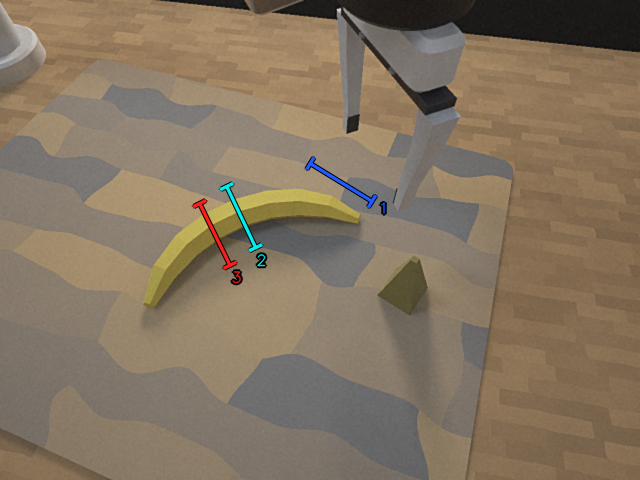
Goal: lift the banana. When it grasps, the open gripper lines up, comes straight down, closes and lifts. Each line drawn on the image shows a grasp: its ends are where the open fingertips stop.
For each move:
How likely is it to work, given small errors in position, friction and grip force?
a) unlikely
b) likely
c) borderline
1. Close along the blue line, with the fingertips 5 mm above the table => a
